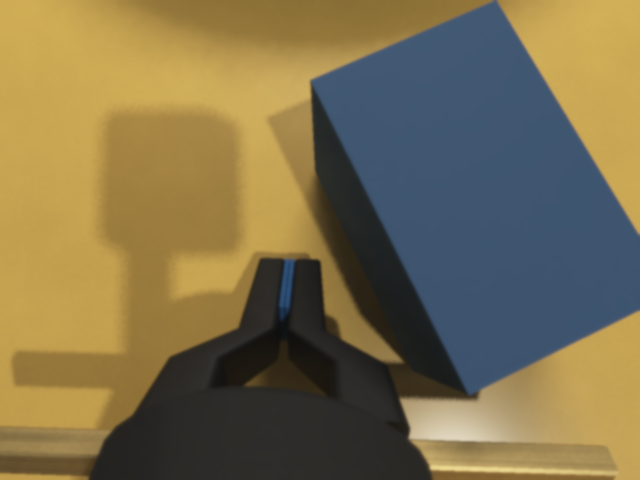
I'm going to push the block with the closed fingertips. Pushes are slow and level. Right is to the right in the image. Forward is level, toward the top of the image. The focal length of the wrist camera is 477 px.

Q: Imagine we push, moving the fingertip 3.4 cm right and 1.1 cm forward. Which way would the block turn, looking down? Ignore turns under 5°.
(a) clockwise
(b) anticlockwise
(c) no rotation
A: c

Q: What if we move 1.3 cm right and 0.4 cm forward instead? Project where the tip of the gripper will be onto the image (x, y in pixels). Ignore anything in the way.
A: (334, 262)

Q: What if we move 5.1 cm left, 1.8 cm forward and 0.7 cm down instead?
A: (128, 222)

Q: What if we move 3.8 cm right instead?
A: (422, 275)

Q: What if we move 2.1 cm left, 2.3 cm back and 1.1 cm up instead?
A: (206, 360)

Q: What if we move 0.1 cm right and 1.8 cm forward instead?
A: (292, 215)
